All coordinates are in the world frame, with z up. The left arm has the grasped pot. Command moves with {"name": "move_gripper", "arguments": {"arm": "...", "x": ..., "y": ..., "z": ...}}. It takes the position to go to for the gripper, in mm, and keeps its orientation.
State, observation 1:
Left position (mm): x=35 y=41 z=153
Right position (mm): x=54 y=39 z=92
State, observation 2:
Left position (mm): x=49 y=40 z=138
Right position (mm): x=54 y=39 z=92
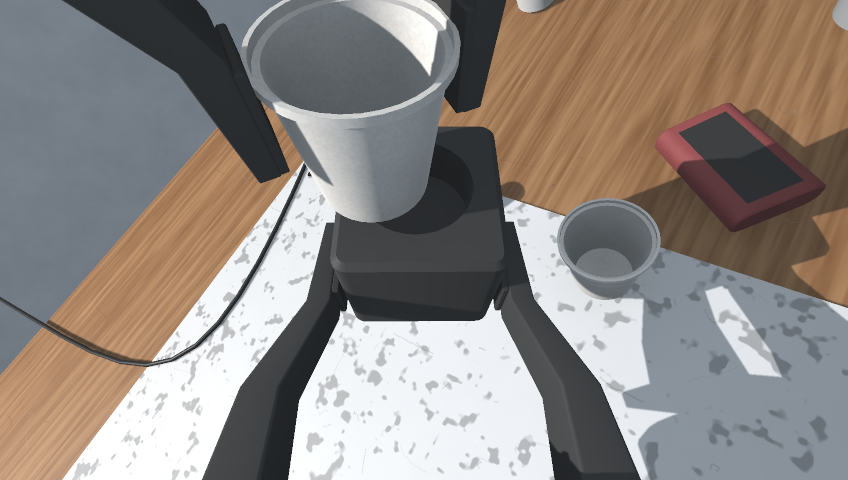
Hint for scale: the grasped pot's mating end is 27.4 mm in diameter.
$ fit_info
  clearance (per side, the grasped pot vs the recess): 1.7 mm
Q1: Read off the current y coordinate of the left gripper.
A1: 40

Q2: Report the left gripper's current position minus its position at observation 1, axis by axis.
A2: x=14 y=-1 z=-15

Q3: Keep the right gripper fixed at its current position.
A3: {"name": "move_gripper", "arguments": {"arm": "right", "x": 54, "y": 39, "z": 92}}
